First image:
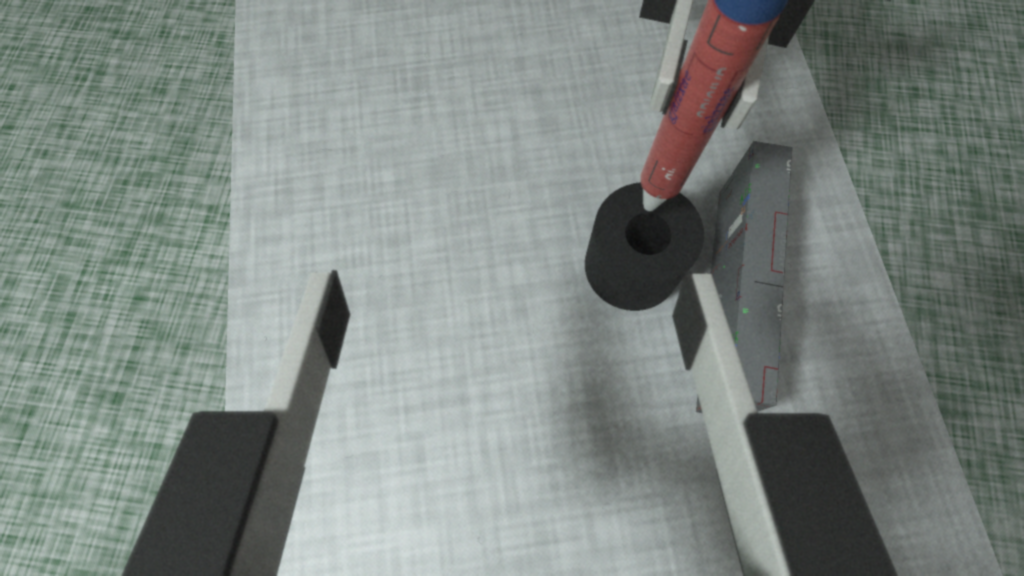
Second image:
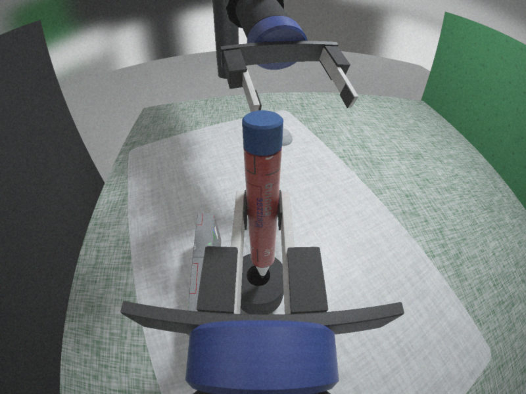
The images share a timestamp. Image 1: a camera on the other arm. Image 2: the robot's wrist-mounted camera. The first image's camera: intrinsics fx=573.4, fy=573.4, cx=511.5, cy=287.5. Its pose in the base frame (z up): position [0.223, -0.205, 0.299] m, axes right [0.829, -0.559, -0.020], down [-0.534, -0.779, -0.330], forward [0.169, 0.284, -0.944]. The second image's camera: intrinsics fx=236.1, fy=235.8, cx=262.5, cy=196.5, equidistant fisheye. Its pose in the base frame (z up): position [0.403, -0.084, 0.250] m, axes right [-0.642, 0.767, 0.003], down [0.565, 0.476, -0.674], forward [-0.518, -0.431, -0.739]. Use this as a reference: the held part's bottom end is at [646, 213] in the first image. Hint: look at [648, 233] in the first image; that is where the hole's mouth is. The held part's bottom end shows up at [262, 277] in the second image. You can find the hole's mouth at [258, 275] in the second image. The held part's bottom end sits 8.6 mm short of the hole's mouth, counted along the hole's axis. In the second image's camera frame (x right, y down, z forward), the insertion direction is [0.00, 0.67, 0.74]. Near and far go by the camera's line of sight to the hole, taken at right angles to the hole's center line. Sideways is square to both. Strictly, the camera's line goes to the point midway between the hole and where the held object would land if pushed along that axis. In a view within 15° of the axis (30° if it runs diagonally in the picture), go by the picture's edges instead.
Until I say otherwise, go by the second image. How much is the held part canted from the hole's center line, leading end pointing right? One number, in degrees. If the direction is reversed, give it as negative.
0
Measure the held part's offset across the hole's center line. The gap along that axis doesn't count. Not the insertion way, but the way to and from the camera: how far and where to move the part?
6 mm farther from the camera
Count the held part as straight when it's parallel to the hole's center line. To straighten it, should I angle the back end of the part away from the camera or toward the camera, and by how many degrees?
Toward the camera, 3 degrees
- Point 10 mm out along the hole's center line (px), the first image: [652, 224]
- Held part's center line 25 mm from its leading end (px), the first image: [657, 189]
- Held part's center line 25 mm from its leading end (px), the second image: [262, 263]
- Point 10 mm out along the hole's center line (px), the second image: [258, 270]
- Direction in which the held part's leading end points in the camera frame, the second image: [0.00, 0.71, 0.70]
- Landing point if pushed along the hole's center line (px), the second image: [262, 280]
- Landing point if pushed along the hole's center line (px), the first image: [642, 221]
